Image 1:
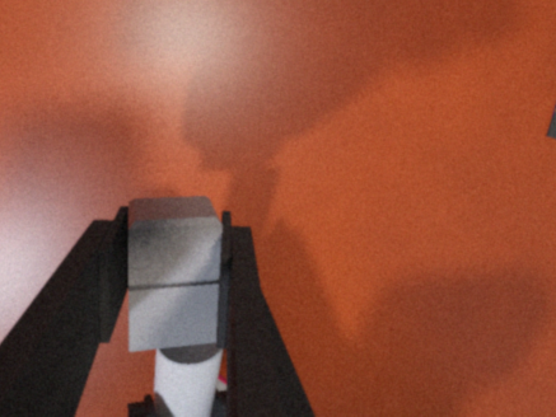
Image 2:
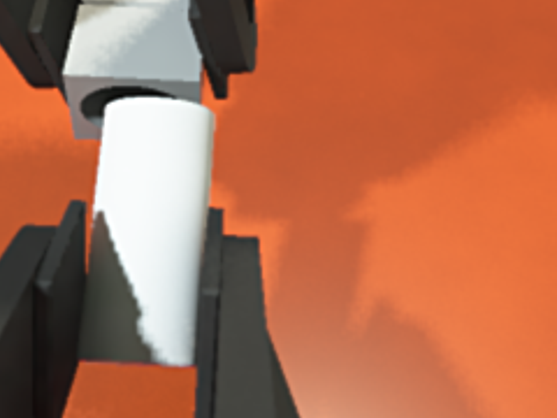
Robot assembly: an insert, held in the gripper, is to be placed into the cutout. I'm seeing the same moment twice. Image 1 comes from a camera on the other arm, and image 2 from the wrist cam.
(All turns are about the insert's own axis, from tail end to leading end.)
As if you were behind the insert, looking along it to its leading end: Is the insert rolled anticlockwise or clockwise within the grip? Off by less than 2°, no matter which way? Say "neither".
neither

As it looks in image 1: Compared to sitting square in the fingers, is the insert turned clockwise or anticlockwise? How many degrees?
0°

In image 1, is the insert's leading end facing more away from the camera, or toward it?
toward
